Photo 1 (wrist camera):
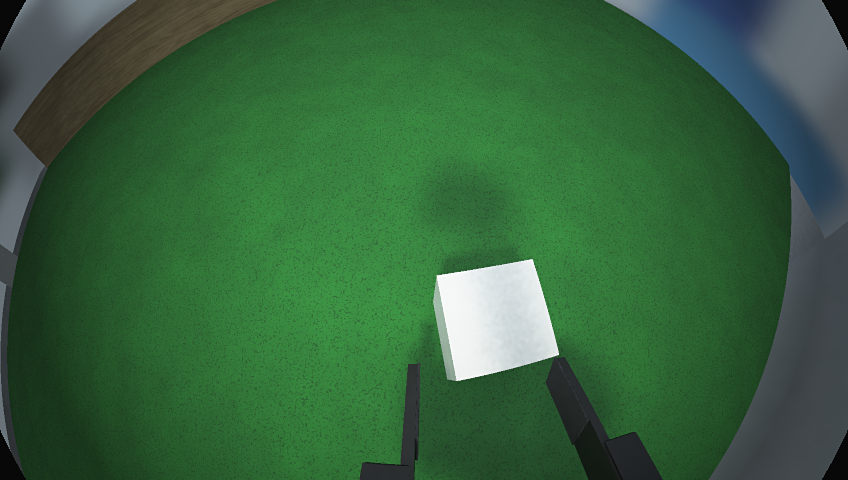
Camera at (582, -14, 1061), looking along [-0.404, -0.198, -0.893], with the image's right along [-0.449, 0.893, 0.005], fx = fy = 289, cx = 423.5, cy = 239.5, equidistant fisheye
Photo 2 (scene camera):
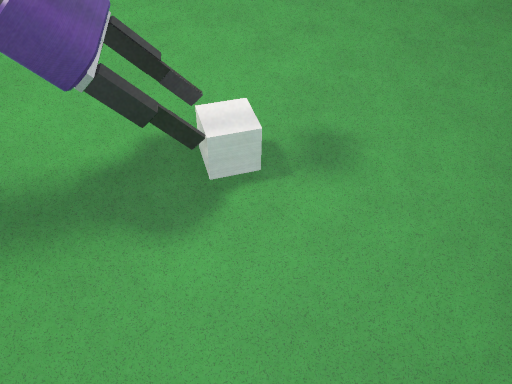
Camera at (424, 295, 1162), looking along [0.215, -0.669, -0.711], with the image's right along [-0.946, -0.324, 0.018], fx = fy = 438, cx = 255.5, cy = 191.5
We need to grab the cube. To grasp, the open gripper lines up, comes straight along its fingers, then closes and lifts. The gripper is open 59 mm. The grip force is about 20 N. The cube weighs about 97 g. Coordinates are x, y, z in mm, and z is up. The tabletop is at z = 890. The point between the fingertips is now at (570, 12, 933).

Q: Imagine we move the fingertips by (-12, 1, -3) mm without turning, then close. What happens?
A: It's held firmly, and lifts cleanly.

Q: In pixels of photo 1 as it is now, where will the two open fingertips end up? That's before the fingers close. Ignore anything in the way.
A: (433, 354) and (556, 348)
